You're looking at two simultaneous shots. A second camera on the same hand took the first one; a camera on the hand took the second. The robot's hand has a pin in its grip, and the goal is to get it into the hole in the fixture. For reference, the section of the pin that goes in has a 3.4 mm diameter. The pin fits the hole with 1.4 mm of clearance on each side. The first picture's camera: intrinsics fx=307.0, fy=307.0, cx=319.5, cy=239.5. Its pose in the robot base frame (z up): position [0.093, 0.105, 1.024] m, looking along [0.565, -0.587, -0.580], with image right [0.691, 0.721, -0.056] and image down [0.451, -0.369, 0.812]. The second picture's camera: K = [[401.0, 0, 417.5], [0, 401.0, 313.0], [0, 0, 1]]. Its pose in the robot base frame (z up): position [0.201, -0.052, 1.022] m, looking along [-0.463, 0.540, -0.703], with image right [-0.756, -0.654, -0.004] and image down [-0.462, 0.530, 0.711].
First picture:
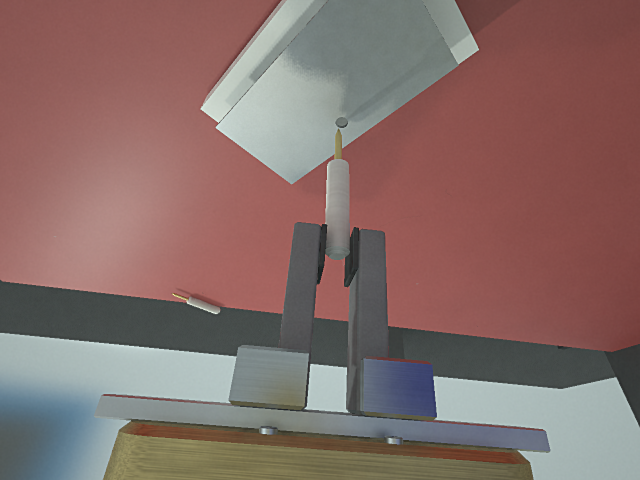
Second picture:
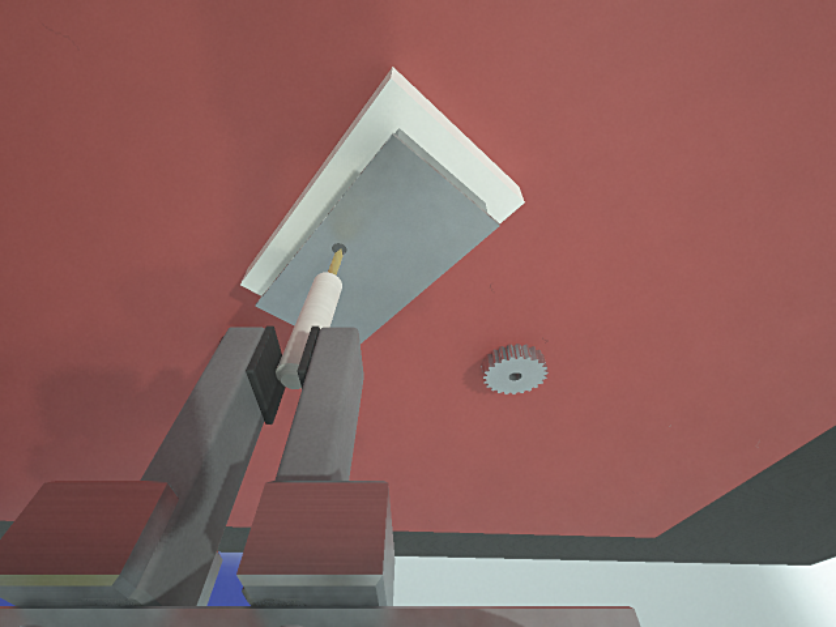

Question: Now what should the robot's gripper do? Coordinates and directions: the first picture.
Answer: Tilt the pin's back end 7° closer to the camera, pivoting on its tip. Shift the pin 1 mm right and 2 mm closer to the camera. Then push it straight in.
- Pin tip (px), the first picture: [338, 128]
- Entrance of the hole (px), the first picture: [341, 122]
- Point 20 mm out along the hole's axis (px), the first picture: [341, 148]
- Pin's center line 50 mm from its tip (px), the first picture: [337, 212]
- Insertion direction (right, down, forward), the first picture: [0.06, -0.81, 0.58]
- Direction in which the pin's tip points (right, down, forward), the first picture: [0.04, -0.88, 0.48]
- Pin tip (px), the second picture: [340, 249]
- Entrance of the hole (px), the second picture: [339, 249]
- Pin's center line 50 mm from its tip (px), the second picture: [311, 330]
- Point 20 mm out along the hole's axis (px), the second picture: [331, 280]
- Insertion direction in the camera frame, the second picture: [0.00, -0.71, 0.70]
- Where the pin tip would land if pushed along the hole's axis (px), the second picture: [341, 245]
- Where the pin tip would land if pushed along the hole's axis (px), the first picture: [338, 125]
